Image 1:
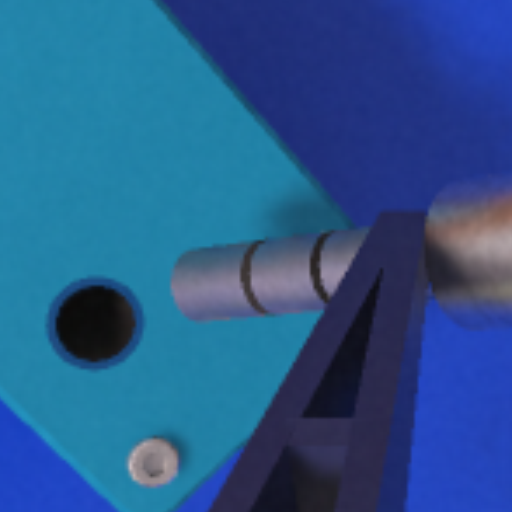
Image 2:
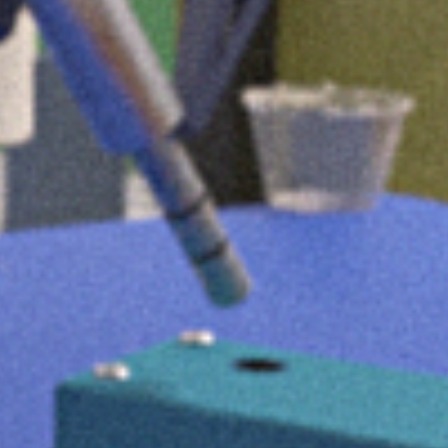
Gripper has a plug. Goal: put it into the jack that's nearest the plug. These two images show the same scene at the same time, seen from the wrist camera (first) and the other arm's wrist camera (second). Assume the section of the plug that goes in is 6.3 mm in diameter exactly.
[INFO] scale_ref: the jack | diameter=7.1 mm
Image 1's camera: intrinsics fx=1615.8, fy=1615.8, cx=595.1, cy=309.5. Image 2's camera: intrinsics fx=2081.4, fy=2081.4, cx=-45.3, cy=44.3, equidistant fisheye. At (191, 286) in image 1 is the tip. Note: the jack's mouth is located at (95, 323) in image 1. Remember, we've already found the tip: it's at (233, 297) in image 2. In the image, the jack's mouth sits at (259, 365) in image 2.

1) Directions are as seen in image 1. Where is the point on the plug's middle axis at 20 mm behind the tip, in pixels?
(370, 266)
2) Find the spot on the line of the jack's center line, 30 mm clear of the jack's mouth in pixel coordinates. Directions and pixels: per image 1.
(162, 390)
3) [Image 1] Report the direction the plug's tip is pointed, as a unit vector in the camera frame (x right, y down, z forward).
[-0.85, 0.07, 0.53]
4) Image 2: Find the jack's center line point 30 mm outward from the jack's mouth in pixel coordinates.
(269, 154)
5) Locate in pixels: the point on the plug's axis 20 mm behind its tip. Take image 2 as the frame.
(173, 184)
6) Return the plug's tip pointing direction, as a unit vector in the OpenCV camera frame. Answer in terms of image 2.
[0.46, 0.80, 0.38]
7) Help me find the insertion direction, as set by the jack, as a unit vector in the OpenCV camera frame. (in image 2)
[-0.02, 0.99, 0.10]
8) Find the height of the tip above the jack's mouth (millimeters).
11.2
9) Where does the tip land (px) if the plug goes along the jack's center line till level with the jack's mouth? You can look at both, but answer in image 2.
(230, 376)
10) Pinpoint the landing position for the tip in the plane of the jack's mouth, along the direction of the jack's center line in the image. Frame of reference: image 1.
(164, 268)
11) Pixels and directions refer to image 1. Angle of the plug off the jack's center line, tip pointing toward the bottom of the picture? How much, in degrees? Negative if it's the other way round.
10
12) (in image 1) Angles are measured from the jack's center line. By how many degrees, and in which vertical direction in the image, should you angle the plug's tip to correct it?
10° up
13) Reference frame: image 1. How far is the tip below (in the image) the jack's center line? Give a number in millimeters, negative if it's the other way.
-4.7
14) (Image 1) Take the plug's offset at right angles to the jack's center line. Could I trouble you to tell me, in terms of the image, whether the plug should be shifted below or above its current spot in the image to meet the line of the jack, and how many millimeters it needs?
Below, 4.7 mm
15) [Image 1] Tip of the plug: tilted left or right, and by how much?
Left by 33°
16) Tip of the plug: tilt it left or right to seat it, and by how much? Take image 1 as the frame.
Right by 33°
